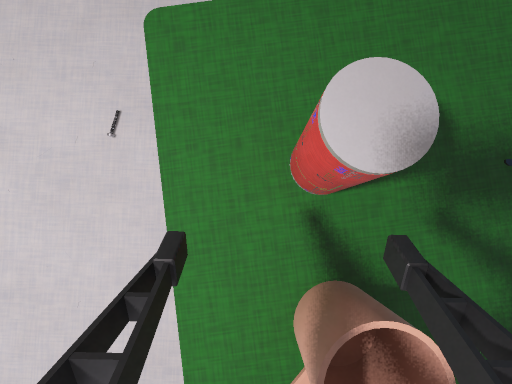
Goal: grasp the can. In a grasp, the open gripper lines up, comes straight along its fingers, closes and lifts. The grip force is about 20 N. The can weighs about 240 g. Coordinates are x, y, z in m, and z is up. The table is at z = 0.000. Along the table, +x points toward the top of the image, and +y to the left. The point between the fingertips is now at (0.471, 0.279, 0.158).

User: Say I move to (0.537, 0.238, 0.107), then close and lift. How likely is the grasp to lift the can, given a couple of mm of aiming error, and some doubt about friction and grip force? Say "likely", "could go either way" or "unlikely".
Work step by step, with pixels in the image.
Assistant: Open fingertips: (288, 111) and (420, 113)
Their height above the table: 0.107 m
Way in: clear.
The fingers overlap it by 0.033 m from their tips.
Width at the pads: 0.052 m
Once gripped, the pads press on it head-on.
Weight: about 240 g
Center of mass: (340, 147)
The pads can hold that.
Answer: likely

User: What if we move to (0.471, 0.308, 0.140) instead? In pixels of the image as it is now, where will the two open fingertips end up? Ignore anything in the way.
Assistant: (127, 239) and (296, 242)

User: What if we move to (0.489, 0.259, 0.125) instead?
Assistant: (247, 198) and (399, 200)

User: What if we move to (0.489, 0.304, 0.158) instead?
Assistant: (120, 193) and (315, 196)
